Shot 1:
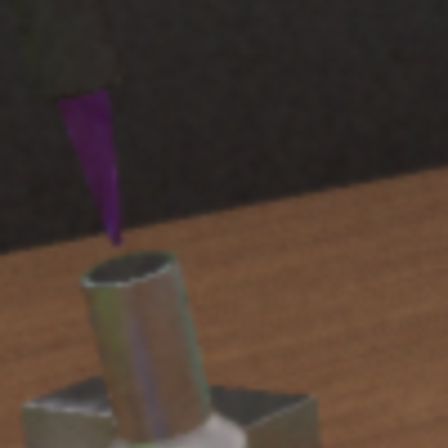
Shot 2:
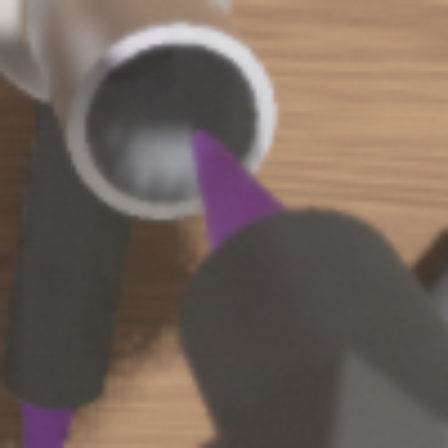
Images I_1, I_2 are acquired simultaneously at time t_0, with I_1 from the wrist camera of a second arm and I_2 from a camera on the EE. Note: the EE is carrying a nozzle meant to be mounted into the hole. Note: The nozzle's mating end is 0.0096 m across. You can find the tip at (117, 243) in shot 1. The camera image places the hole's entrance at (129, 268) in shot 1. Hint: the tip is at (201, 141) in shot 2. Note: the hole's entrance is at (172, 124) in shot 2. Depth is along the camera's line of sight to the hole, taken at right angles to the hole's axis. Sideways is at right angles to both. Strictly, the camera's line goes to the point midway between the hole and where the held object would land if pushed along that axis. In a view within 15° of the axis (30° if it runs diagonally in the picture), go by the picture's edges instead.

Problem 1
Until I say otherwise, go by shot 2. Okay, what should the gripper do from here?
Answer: It's lined up and straight, so slide it straight in.
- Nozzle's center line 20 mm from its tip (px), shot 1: (92, 140)
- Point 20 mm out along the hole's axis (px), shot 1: (104, 165)
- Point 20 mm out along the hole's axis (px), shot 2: (222, 223)
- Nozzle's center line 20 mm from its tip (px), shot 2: (258, 245)
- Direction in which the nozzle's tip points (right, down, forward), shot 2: [-0.29, -0.58, 0.76]
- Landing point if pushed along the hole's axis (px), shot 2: (188, 117)
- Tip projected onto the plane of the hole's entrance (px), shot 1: (124, 271)
